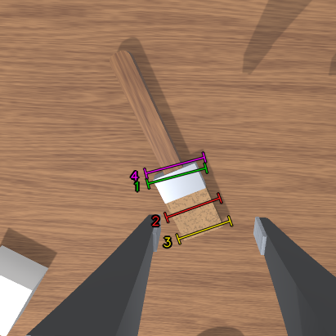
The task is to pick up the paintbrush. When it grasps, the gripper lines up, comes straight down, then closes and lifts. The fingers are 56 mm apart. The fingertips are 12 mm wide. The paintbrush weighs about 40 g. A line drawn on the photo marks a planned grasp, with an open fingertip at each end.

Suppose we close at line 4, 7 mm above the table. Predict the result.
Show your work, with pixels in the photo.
Open fingertips: [145, 173] and [204, 157]
Way in: clear.
The fingers overlap it by 6 mm from their tips.
Width at the pads: 31 mm
Once gripped, the pads press on it about 10° from head-on.
Weight: about 40 g
Center of mass: [173, 167], 2 mm horizontally from the middle of where it's gripped
The pads can hold that.
Answer: It's held firmly, and lifts cleanly.
